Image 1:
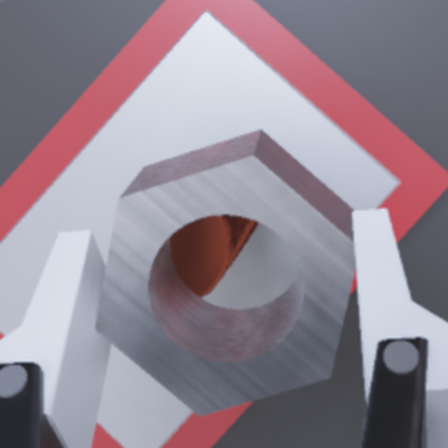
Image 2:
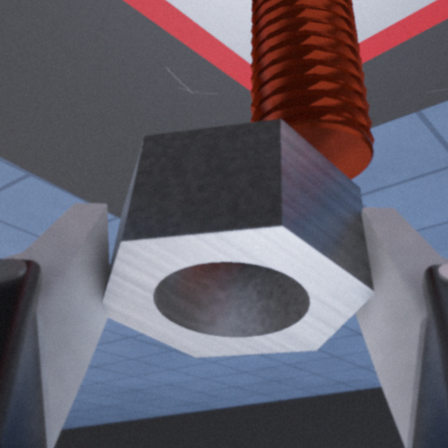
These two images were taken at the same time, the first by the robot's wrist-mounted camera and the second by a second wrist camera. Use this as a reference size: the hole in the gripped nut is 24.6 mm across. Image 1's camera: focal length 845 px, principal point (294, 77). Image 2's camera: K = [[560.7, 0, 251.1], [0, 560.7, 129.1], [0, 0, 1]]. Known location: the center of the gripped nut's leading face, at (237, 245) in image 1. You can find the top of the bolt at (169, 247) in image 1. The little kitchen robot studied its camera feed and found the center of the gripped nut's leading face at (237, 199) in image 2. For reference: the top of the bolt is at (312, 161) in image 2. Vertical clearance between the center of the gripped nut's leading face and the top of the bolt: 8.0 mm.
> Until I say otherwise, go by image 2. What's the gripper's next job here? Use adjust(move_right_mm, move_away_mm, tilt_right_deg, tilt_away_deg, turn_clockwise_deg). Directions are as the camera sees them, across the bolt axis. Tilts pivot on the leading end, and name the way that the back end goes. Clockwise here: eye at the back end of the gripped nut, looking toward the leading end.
adjust(14.3, 0.3, 1, 9, 0)
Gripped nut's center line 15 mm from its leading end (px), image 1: (229, 276)
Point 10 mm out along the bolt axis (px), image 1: (158, 257)
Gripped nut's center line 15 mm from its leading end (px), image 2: (233, 272)
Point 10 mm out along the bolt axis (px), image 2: (316, 208)
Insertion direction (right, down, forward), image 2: [0.00, -0.82, 0.58]
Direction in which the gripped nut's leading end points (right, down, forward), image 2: [0.02, -0.71, 0.70]
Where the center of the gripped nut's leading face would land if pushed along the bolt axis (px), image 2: (237, 162)
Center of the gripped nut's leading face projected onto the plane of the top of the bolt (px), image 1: (243, 237)

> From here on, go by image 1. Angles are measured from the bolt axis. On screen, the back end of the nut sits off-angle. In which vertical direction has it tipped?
Down

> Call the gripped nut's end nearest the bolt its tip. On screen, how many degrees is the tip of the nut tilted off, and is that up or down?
9°, up
